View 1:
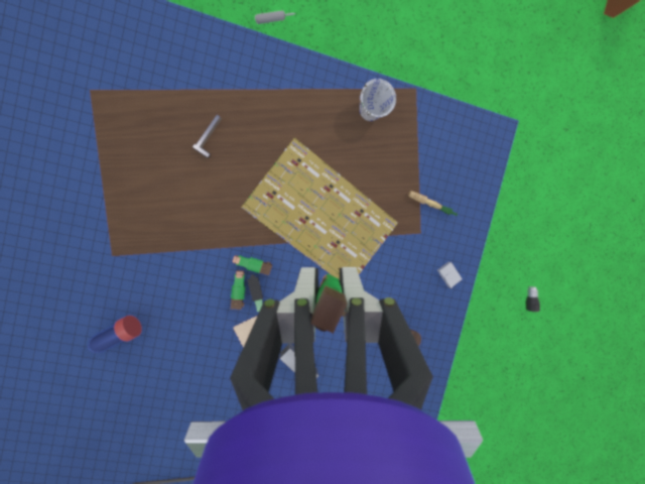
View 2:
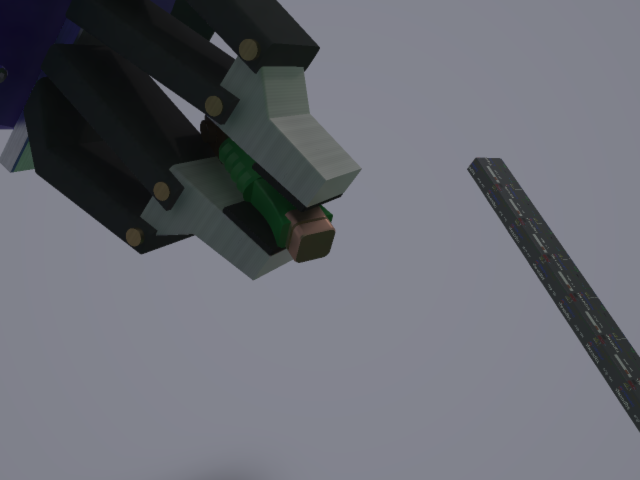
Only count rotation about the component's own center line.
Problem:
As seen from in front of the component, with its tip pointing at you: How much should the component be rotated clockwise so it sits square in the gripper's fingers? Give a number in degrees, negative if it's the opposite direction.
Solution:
26

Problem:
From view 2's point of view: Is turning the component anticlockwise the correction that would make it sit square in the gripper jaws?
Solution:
no

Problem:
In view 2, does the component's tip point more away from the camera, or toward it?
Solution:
toward

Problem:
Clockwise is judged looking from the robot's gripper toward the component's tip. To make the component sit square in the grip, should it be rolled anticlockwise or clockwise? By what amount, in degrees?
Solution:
26 deg anticlockwise

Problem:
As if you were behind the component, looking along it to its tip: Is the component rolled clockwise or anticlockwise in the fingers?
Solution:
clockwise
